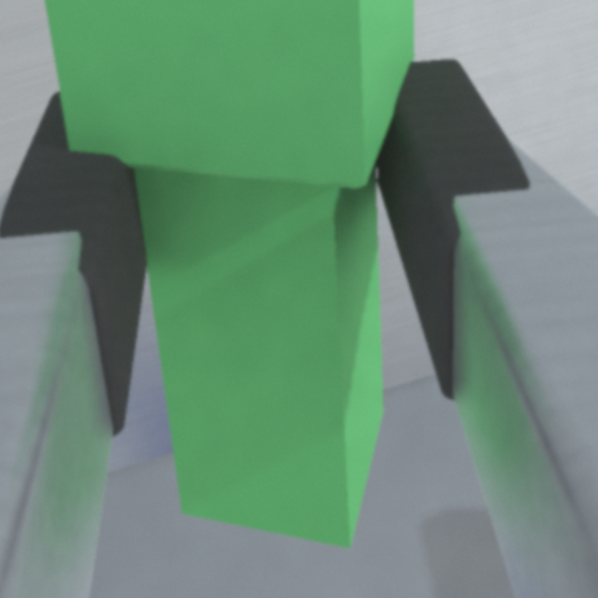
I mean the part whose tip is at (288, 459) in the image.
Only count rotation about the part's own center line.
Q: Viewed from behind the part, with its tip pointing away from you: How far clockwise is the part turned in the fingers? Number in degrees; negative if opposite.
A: 20
